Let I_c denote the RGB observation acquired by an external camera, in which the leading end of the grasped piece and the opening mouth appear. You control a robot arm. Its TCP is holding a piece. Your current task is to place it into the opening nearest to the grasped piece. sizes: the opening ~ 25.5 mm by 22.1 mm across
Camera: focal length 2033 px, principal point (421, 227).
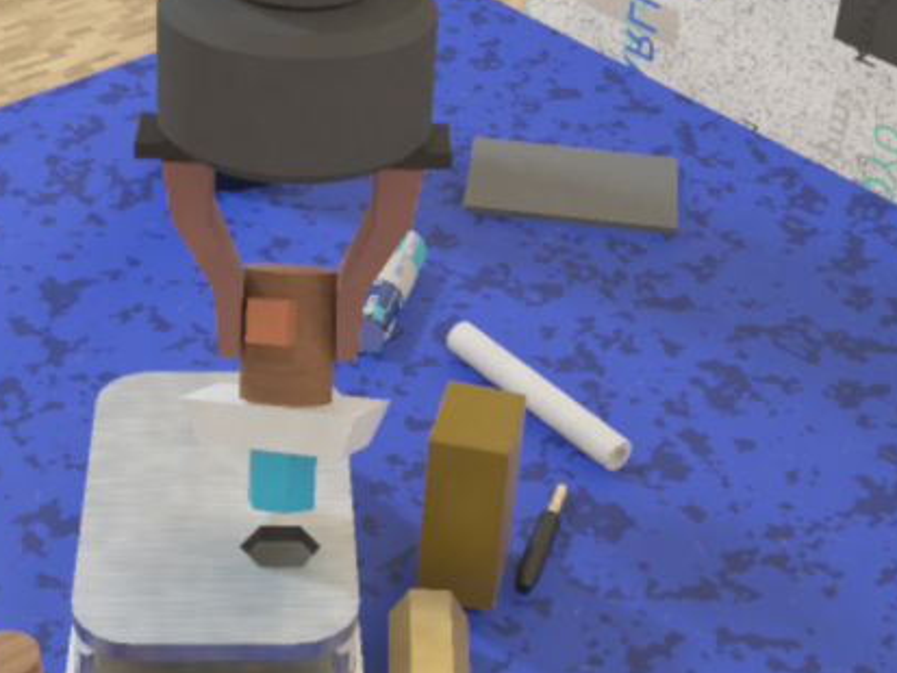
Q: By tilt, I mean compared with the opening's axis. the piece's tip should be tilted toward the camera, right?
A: no

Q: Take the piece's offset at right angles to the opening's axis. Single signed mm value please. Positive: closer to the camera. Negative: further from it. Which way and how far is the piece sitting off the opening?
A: -6.0
